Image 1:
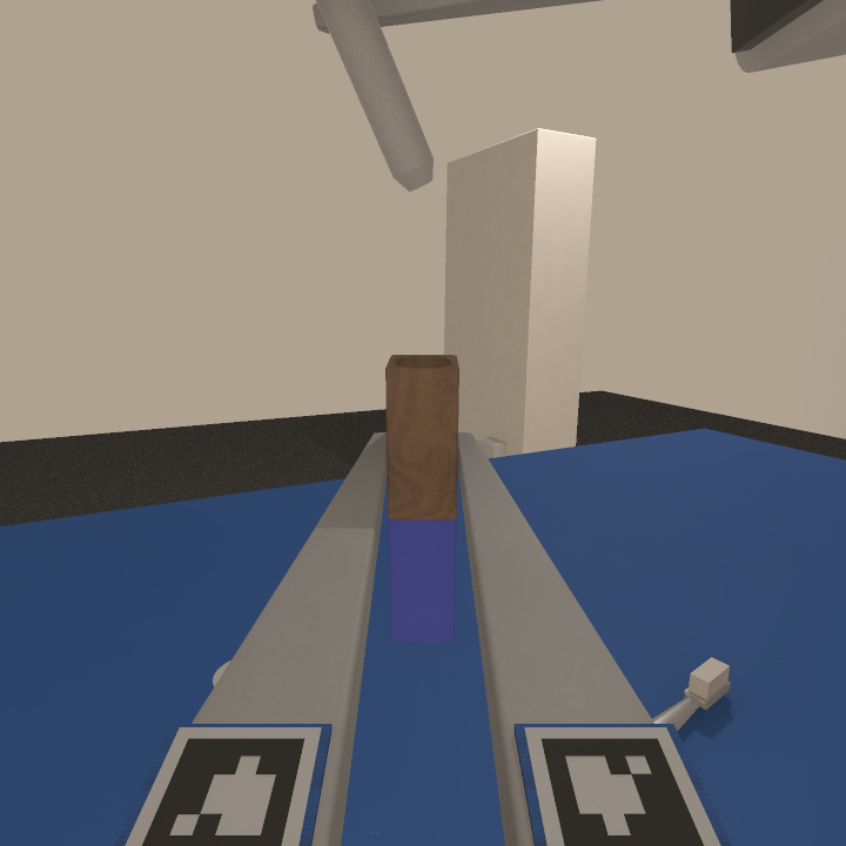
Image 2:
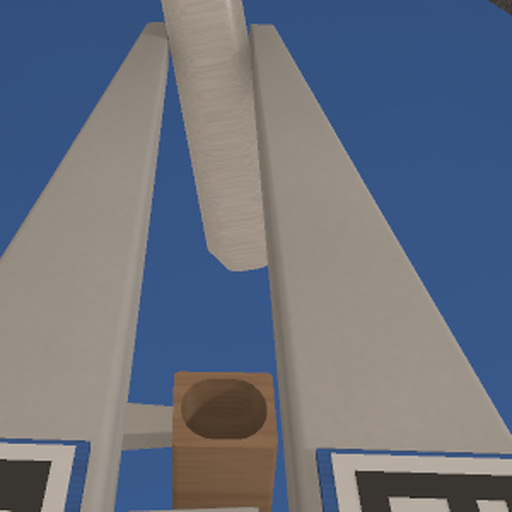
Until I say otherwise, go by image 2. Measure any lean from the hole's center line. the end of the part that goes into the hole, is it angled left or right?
right
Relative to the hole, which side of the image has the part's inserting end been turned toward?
Right
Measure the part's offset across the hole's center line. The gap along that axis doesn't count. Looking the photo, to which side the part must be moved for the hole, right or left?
Left
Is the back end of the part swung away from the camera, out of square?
Yes
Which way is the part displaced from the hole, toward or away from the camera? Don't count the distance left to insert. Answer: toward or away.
away
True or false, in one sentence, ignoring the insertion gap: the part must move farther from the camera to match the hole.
False, it must not move farther from the camera.
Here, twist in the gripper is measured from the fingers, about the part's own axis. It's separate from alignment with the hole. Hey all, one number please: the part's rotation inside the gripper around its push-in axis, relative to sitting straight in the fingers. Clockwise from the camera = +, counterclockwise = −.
2°
